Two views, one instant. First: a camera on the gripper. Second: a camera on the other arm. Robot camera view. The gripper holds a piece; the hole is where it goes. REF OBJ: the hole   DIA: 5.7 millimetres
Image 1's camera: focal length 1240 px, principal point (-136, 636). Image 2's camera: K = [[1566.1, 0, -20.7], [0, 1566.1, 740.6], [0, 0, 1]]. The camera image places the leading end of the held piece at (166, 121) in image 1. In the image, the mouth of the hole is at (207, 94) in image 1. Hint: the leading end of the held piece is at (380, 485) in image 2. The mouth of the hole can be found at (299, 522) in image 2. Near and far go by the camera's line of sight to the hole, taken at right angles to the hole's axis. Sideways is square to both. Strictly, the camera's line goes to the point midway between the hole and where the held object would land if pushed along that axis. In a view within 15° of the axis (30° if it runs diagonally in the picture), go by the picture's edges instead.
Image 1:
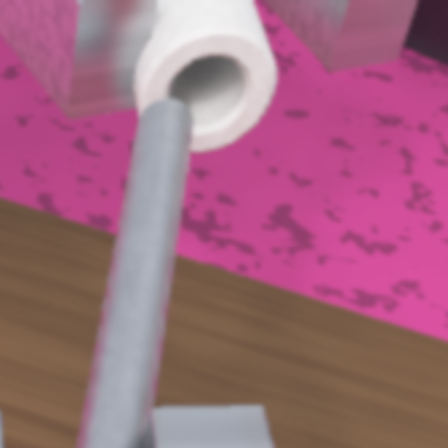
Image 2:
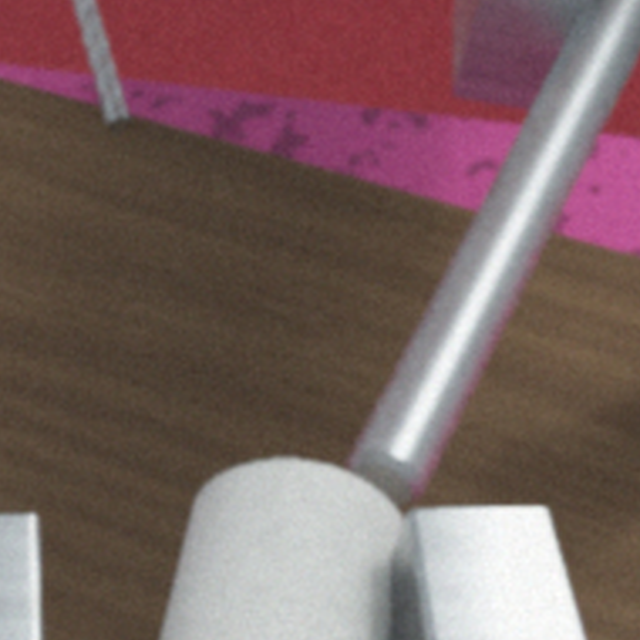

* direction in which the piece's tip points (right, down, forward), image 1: [0.23, -0.78, 0.58]
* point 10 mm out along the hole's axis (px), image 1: (229, 171)

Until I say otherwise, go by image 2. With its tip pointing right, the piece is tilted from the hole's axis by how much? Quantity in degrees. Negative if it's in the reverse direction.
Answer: -13

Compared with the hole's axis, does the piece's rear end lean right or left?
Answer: right
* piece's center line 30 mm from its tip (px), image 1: (122, 385)
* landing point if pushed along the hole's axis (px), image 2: (370, 538)
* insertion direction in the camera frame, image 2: [-0.26, 0.86, -0.44]
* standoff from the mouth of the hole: 3.3 mm
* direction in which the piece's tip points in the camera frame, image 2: [-0.47, 0.80, -0.38]

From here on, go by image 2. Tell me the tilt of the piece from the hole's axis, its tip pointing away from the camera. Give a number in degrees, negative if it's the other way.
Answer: 0
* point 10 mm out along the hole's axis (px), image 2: (332, 367)

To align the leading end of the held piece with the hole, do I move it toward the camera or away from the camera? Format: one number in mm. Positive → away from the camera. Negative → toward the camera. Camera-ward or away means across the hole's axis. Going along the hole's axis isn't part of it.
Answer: -0.3
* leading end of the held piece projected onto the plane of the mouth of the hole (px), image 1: (160, 97)

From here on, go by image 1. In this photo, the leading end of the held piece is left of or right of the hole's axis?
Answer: left

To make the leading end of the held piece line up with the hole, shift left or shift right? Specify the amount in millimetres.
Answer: right, 3.3 mm
